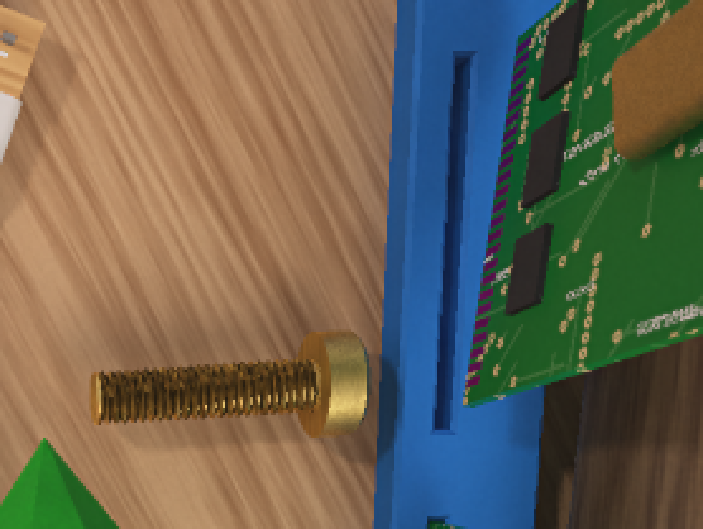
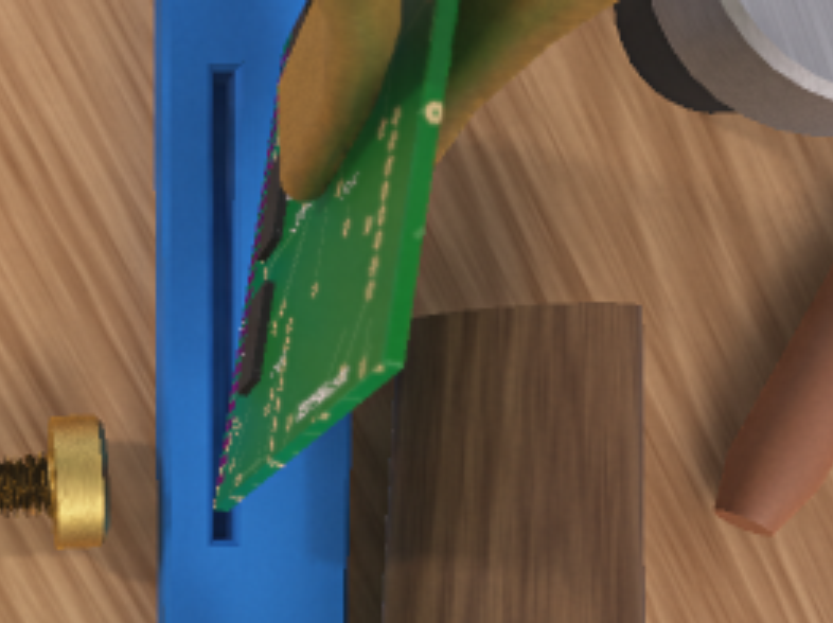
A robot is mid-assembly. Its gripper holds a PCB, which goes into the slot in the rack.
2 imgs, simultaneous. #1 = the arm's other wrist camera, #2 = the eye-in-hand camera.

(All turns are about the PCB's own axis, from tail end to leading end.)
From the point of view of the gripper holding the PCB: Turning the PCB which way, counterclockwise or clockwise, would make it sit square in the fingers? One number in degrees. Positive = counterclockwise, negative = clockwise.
10
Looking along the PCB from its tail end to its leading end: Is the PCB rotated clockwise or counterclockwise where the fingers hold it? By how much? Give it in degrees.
10 degrees clockwise
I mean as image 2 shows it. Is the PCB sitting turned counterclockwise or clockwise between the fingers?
Clockwise
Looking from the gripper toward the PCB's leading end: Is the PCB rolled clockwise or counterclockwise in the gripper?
Clockwise
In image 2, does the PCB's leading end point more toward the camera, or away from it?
Away
